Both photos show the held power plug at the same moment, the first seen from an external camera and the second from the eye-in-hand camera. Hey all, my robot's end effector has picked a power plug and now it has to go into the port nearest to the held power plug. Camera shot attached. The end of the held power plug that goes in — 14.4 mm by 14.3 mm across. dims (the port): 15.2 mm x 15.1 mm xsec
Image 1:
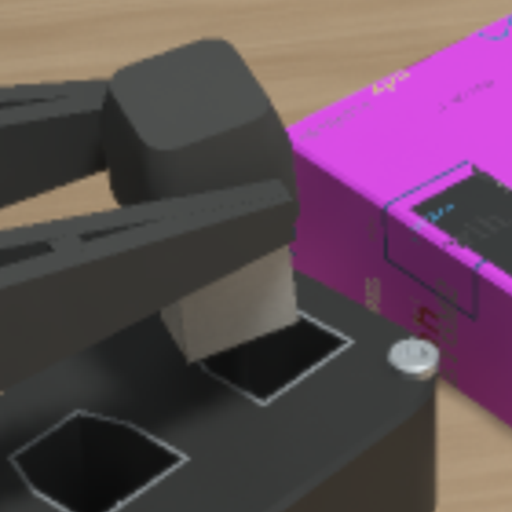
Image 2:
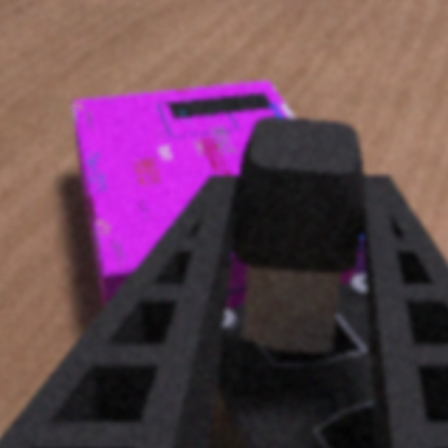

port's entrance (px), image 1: [260, 346]
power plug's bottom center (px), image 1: [220, 305]
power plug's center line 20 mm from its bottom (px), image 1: [202, 186]
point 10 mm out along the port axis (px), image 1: [257, 281]
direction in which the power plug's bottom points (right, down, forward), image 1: [0.04, 0.70, 0.72]
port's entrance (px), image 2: [304, 337]
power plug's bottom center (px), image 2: [288, 322]
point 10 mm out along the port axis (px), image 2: [304, 288]
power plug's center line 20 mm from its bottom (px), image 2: [297, 225]
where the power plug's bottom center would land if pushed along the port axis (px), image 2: [288, 350]
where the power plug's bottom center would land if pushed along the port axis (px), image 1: [222, 342]
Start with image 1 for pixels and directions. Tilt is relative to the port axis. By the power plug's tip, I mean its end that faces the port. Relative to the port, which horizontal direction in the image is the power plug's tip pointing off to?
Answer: Right
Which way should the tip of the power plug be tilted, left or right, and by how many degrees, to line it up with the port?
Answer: Left, 4 degrees
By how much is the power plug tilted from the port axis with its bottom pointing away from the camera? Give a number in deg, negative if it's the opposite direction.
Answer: +7
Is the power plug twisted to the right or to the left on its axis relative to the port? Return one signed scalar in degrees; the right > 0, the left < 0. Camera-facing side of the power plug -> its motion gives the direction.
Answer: -23
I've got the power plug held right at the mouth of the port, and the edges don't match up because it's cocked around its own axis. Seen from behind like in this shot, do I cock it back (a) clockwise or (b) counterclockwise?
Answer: b
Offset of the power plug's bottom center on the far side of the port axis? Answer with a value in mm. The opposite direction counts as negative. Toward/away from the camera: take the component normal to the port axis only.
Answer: +1.1
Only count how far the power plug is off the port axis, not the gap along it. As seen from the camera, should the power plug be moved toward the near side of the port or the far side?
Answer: near
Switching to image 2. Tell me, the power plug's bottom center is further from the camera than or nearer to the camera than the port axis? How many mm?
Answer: nearer, 3.8 mm
